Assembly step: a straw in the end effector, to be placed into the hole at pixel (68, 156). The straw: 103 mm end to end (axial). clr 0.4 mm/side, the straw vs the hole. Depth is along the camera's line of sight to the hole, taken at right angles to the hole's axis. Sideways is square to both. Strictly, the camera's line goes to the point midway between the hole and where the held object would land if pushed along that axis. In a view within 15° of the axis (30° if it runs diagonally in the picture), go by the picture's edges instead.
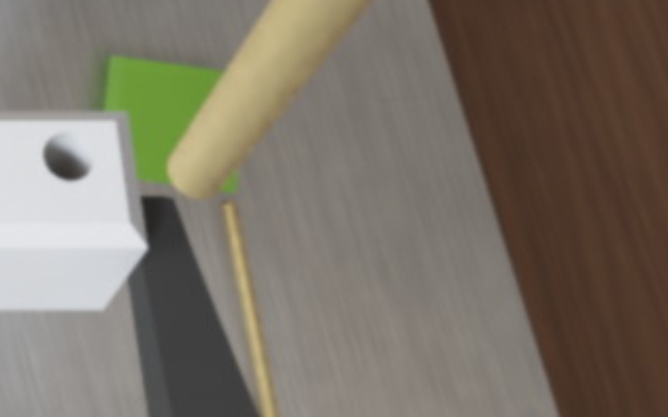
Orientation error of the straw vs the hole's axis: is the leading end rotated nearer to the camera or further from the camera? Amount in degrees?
nearer, 2 deg

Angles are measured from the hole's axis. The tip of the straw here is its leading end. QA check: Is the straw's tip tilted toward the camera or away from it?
The tip is tilted 2° toward the camera.

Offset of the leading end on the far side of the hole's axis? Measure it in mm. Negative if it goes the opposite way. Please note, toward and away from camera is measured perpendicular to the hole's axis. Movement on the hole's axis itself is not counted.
-4.1

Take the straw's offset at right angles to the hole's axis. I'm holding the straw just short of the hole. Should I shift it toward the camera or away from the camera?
I should shift it away from the camera.

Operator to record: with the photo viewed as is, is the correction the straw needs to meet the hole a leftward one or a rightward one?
Leftward

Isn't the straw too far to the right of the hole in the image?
Yes

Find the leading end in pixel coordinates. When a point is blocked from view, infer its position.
[195, 171]

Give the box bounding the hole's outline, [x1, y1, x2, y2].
[42, 132, 94, 181]

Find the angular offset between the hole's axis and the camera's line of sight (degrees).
23 deg

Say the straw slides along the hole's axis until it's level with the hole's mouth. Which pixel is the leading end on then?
[146, 241]
